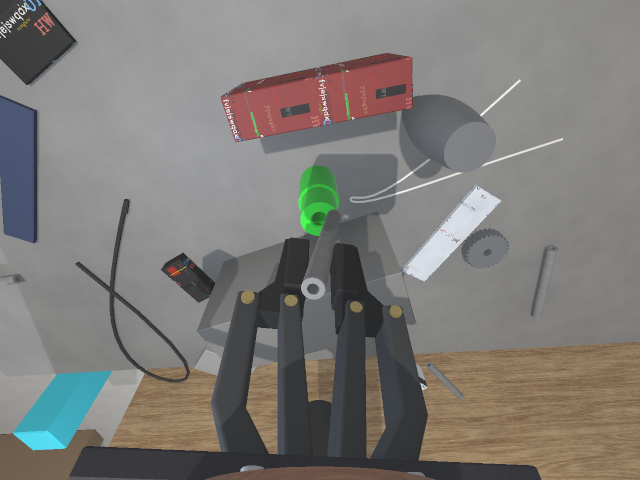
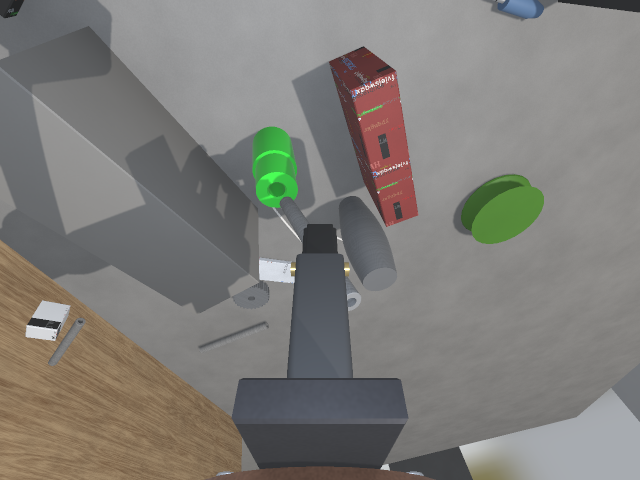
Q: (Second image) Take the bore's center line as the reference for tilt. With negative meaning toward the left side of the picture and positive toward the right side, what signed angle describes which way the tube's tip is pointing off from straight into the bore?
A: -11°

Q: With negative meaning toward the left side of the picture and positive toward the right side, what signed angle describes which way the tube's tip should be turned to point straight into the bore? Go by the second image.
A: +11°

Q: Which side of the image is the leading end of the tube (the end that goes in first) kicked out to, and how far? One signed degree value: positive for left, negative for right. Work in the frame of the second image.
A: 11°

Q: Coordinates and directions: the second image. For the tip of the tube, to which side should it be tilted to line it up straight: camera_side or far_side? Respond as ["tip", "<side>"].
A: ["tip", "camera_side"]

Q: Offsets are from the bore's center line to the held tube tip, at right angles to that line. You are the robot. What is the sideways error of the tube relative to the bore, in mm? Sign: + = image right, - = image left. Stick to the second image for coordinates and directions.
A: +4.9 mm

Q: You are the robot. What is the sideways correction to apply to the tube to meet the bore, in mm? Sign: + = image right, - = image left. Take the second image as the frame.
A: -4.9 mm

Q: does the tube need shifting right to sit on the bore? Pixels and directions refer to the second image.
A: no

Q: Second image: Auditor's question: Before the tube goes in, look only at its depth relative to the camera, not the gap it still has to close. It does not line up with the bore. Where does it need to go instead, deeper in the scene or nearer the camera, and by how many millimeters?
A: Nearer the camera, 8.3 mm
